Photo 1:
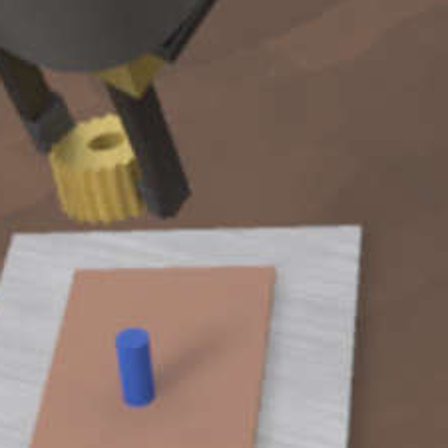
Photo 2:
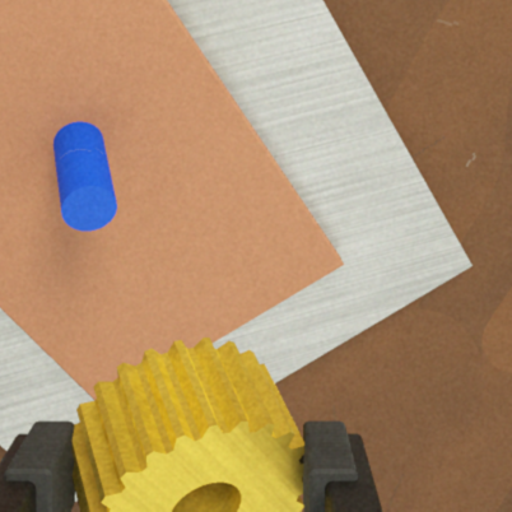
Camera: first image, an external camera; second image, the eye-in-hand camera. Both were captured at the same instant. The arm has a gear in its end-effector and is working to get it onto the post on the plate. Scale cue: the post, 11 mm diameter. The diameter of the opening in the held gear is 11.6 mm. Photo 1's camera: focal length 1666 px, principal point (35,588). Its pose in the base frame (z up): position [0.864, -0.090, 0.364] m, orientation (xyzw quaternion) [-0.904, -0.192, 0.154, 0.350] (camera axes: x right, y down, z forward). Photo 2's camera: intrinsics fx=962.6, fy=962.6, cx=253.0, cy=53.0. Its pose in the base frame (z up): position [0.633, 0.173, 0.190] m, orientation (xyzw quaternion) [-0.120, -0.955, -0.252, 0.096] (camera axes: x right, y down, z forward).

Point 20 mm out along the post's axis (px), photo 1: (125,287)
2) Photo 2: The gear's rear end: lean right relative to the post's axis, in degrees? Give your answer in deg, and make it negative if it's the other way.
6
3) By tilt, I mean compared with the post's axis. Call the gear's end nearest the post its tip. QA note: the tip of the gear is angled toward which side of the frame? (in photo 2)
Left
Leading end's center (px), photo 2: (172,421)
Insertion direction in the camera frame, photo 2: [-0.24, -0.46, 0.85]
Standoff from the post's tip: 45.4 mm
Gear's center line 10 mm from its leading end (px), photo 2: (190,469)
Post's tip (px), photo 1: (131,338)
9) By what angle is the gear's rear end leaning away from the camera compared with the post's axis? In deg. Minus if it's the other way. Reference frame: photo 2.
1
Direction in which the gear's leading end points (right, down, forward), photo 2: [-0.35, -0.45, 0.82]
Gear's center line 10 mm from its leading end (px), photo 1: (111,164)
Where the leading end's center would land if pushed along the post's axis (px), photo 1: (132,311)
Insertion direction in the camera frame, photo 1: [0.14, 0.69, 0.71]
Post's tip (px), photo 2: (89,208)
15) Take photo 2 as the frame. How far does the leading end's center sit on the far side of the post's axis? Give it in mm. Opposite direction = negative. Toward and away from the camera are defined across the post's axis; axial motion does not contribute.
12.6
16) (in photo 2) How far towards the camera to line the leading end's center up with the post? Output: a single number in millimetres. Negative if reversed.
12.6
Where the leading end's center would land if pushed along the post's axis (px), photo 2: (134,249)
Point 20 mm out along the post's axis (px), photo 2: (100,274)
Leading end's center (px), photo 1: (117,192)
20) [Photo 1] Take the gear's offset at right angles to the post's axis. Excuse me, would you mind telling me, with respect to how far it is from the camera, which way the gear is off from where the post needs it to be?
Too far from the camera
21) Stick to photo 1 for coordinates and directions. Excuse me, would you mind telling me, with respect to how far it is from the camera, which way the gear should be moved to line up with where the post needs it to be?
Nearer the camera
